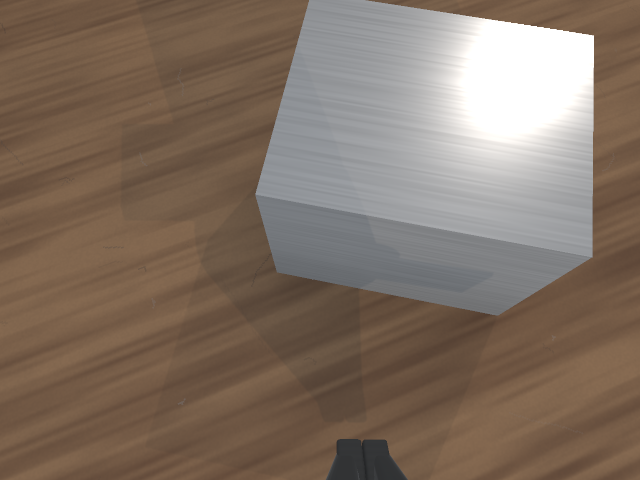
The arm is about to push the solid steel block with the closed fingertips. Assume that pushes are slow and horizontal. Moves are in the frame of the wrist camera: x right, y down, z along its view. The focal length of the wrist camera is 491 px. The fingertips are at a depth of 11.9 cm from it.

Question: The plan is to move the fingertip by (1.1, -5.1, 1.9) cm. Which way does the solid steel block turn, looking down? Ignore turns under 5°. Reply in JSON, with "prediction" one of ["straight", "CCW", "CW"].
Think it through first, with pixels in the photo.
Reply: The push goes from (361, 462) to (393, 247).
In the photo, it goes mostly up.
The center of mass is at (413, 170). Projected to the push's height, it's at (405, 194).
The push's line passes through the center of mass.
Pushing up, through the center of mass, slides it with almost no turn.
Answer: {"prediction": "straight"}

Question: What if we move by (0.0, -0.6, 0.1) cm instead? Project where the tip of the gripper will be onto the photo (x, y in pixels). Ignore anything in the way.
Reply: (360, 435)

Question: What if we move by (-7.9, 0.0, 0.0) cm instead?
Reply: (34, 462)

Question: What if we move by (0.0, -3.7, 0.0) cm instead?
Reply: (361, 310)

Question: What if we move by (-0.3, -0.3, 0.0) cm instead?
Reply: (350, 450)
